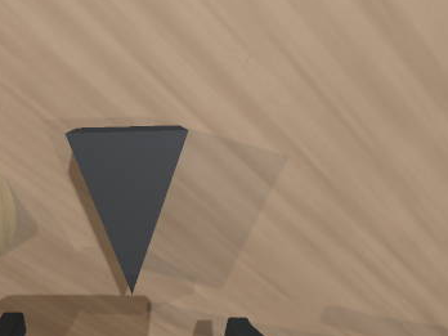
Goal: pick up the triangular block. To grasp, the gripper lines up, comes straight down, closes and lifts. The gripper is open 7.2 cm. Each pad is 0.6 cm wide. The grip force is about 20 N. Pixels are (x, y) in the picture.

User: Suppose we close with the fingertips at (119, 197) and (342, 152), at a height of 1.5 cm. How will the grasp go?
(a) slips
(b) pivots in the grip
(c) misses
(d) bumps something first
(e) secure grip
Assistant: d
